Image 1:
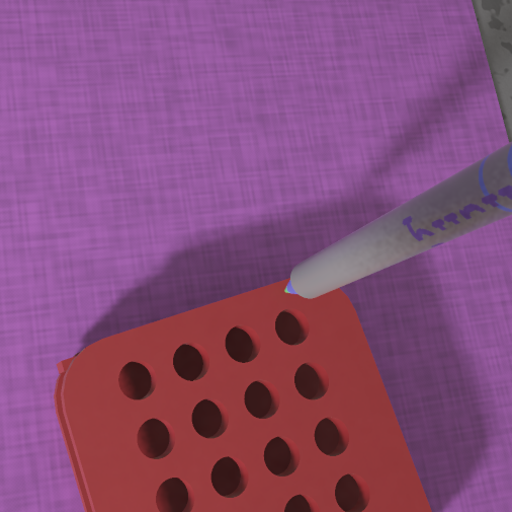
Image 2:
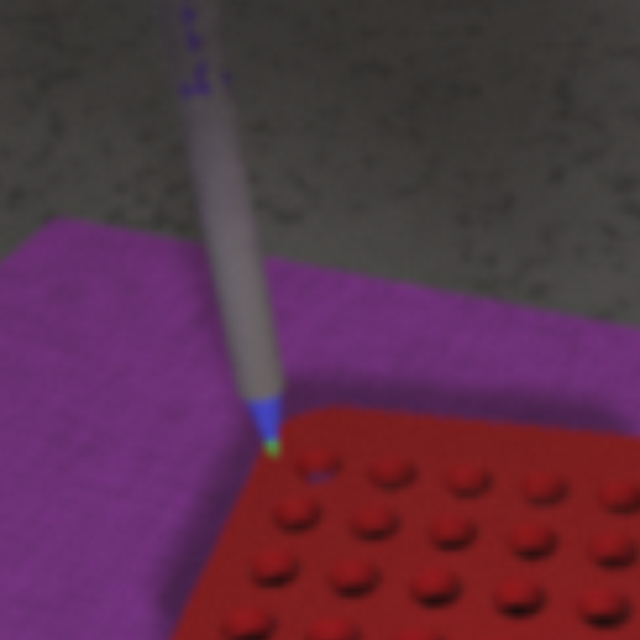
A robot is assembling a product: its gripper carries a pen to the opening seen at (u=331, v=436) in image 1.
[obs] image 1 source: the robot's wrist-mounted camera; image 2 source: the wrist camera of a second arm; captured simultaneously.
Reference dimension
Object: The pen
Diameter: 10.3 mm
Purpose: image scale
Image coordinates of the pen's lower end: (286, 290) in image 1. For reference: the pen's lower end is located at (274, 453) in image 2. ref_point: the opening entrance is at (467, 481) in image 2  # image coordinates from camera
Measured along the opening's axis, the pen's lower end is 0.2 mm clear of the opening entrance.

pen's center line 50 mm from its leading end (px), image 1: (353, 257)
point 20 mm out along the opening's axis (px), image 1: (364, 437)
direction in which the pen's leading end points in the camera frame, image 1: [-0.16, 0.27, 0.95]
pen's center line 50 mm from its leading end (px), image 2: (236, 259)
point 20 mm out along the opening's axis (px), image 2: (465, 405)
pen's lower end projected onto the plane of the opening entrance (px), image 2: (274, 454)
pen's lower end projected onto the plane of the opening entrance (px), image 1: (286, 290)
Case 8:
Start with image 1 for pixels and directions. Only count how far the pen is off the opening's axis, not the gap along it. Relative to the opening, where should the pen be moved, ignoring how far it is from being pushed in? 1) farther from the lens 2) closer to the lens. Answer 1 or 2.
1
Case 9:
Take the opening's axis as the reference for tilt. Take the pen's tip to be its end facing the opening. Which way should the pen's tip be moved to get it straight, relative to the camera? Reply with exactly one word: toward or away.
toward
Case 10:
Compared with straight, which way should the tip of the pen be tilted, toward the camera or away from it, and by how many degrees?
Toward the camera, 3.5°
